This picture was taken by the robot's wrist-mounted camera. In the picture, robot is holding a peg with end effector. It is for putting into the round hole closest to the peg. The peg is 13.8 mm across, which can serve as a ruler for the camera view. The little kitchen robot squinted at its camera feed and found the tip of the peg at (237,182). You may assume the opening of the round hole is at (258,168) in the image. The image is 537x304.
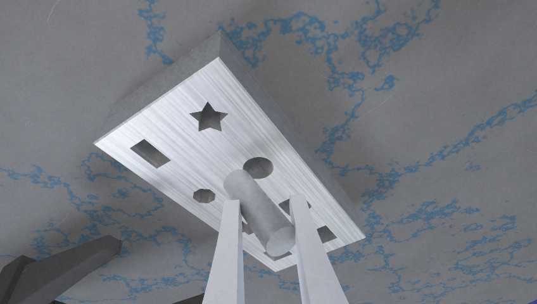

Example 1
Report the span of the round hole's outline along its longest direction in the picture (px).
31

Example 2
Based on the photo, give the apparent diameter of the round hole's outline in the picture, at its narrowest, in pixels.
22

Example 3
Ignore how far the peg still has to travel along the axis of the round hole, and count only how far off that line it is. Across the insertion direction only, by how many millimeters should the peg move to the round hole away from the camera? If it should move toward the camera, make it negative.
+2.5 mm

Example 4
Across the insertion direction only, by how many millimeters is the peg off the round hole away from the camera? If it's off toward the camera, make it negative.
-2.5 mm

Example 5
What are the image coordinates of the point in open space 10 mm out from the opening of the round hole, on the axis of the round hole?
(259,182)

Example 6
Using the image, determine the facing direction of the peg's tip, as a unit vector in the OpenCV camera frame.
[-0.46, -0.44, 0.77]

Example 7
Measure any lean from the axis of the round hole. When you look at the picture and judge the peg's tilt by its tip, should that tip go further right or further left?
The tip should go further right.

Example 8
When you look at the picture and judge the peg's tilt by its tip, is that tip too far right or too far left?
The tip is too far left.

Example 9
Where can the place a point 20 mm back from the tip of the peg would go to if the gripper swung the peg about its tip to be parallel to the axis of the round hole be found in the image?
(237,216)

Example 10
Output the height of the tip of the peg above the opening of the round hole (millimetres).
11.1

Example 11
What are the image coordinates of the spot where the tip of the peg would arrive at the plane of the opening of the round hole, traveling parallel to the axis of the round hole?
(237,165)

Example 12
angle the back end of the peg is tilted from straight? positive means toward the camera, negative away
+13°

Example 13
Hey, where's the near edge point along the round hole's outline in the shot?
(258,157)

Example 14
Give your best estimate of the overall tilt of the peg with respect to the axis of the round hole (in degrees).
26
